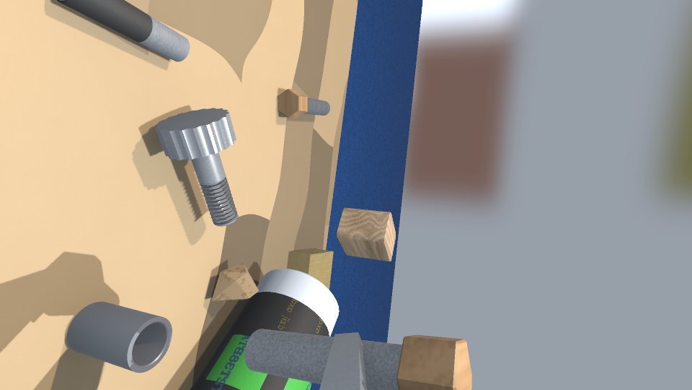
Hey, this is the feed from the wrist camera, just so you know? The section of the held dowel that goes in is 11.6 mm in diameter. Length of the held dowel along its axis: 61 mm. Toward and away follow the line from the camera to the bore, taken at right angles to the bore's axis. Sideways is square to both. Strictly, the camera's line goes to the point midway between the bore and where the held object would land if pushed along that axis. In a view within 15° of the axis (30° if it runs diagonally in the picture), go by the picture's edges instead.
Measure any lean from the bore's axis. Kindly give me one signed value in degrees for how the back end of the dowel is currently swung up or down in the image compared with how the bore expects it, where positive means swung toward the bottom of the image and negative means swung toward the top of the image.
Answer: -4°
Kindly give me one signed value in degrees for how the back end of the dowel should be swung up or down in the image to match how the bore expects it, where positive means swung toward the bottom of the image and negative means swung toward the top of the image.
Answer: +4°
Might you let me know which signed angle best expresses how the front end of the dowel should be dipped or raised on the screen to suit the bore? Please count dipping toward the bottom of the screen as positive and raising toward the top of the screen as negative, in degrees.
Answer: -4°
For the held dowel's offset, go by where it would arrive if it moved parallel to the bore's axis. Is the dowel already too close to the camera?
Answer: No
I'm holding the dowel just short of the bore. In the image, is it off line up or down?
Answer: up
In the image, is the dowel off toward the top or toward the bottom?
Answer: Top
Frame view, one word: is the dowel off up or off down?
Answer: up
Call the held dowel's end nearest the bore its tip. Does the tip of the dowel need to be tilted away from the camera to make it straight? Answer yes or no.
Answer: no
